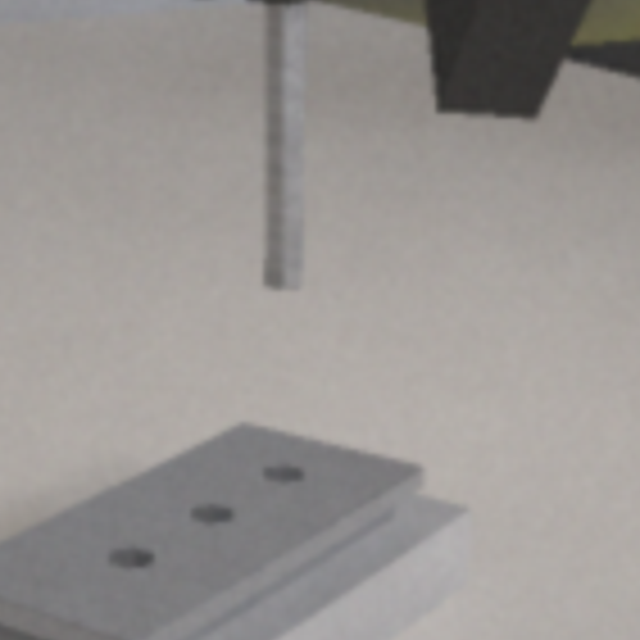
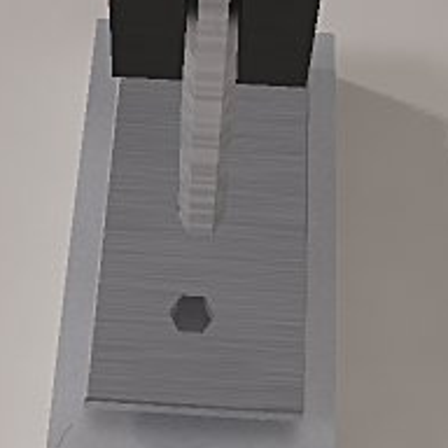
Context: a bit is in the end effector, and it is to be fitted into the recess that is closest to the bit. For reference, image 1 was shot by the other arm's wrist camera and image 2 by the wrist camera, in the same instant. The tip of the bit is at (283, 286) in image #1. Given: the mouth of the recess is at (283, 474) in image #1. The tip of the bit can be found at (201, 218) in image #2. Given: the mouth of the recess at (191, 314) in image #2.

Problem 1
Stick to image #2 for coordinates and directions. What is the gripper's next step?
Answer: It's lined up and straight, so push it straight in.
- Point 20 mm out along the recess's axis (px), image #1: (287, 321)
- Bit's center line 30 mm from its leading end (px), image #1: (285, 41)
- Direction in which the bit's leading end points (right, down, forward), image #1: [0.04, 0.96, 0.29]
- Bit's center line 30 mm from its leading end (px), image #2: (210, 59)
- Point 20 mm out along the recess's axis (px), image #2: (196, 241)
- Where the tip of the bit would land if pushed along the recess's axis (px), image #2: (194, 311)
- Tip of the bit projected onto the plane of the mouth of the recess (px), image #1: (279, 474)
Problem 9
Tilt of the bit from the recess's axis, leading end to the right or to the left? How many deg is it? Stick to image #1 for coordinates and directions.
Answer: 0 deg
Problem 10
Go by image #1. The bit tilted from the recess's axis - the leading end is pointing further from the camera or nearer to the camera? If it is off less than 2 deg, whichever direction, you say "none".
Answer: none
